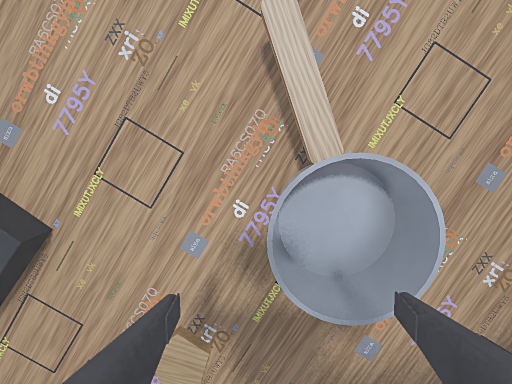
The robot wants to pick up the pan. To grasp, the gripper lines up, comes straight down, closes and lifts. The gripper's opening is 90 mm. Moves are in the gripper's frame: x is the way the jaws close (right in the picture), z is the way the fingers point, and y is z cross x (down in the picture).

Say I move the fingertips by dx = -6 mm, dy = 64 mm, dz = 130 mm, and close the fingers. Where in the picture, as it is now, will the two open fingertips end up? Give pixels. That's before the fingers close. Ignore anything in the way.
(211, 306) and (323, 305)

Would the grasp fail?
Yes
